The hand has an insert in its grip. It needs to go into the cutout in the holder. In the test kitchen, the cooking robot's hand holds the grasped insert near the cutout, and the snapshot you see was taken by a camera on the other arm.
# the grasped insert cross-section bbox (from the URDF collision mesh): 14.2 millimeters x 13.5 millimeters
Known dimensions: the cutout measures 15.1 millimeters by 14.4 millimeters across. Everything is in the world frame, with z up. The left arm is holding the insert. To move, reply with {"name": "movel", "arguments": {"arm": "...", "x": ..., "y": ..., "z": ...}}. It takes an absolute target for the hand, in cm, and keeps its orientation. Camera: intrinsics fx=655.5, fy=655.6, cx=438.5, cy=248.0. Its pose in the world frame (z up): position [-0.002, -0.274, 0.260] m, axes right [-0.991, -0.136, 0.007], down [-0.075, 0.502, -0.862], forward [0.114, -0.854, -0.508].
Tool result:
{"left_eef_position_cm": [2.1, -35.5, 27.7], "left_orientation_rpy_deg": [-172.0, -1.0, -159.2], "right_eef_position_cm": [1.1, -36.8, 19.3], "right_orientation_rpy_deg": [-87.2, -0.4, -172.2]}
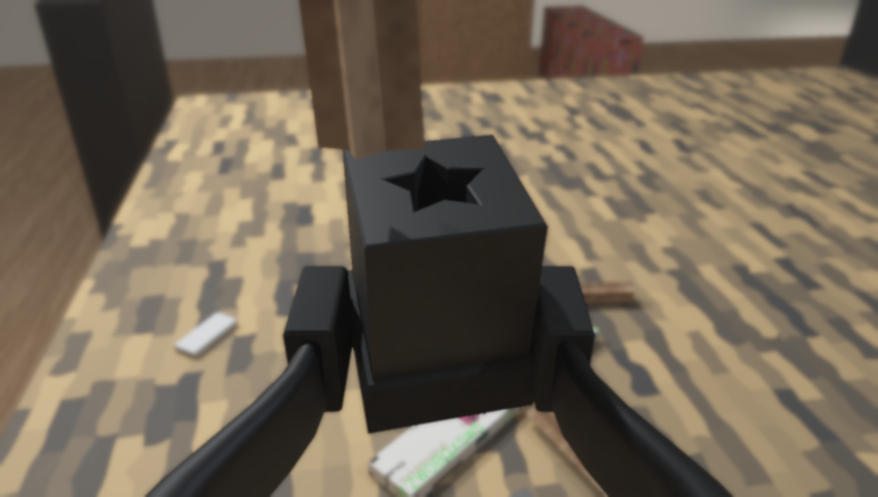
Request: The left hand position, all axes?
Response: [2.1, -35.5, 27.7]
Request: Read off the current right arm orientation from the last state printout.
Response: [-87.2, -0.4, -172.2]
